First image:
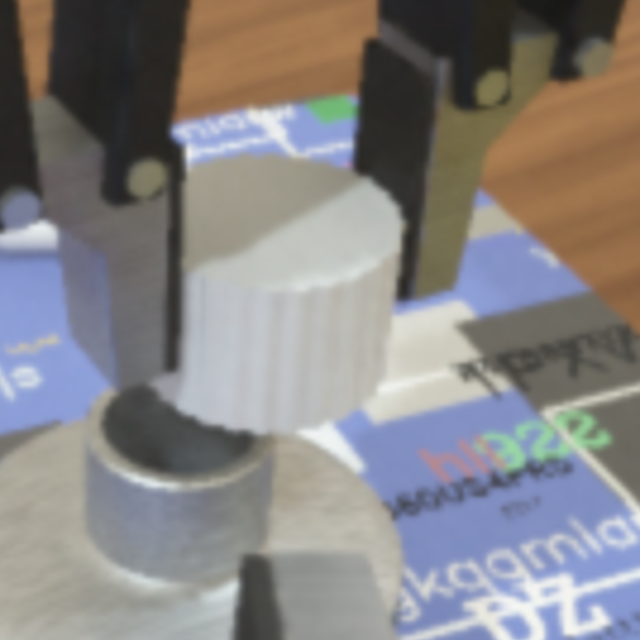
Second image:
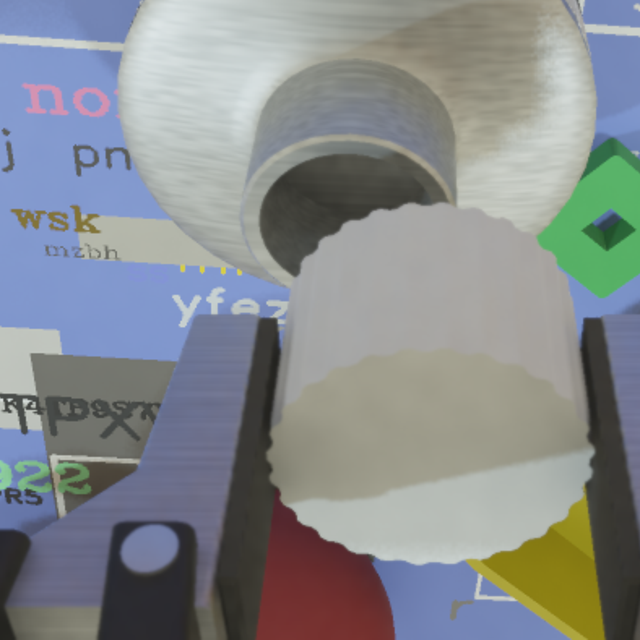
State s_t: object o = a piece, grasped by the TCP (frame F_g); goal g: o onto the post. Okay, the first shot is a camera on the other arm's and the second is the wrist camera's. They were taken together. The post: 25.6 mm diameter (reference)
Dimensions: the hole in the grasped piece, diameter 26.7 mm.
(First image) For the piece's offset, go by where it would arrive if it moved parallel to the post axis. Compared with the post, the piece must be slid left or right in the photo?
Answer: Left
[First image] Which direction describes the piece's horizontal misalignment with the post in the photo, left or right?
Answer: Right
